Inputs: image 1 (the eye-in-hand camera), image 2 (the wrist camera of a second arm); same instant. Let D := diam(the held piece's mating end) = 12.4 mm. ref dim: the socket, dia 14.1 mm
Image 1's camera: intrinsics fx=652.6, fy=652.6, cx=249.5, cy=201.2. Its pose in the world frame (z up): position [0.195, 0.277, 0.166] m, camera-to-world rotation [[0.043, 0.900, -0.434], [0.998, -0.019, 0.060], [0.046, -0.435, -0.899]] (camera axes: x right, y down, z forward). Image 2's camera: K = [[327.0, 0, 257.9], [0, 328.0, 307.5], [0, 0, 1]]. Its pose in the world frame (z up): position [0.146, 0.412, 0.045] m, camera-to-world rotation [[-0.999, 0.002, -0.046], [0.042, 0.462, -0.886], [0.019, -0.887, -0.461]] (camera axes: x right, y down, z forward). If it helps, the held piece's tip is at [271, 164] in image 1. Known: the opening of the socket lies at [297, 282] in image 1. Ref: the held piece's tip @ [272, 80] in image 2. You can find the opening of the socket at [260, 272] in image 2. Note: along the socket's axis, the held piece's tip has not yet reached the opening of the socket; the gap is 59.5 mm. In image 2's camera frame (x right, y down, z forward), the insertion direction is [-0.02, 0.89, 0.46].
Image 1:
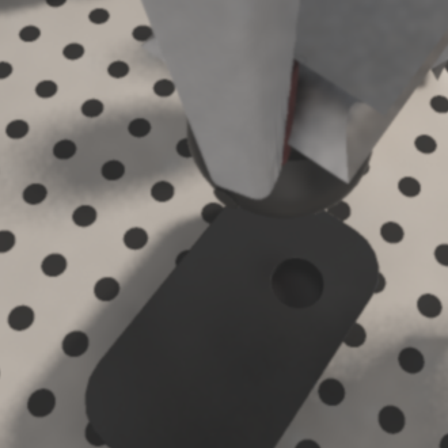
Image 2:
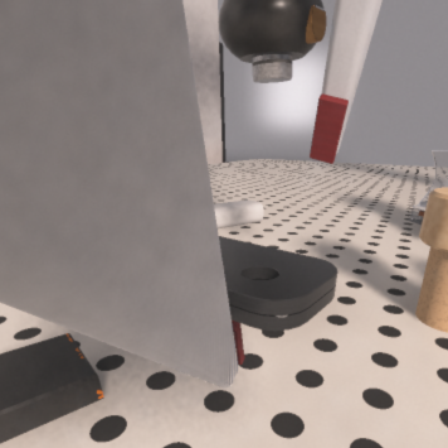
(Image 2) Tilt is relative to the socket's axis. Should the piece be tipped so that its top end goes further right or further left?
right
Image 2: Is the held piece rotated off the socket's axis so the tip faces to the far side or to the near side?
far side
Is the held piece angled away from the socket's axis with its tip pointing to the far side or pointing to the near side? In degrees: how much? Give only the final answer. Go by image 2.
far side, 2°
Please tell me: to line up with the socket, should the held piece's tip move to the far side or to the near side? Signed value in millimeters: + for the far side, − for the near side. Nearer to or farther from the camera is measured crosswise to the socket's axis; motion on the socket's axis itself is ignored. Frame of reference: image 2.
-11.4
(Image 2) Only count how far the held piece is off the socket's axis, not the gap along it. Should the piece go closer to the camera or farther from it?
Closer
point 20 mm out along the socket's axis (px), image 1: [306, 255]
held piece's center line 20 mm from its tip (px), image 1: [285, 109]
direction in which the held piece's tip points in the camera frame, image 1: [-0.08, 0.38, 0.92]
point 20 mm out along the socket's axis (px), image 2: [261, 217]
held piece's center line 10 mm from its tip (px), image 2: [271, 39]
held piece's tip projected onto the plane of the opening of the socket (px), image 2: [266, 262]
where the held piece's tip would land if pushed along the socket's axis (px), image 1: [254, 272]
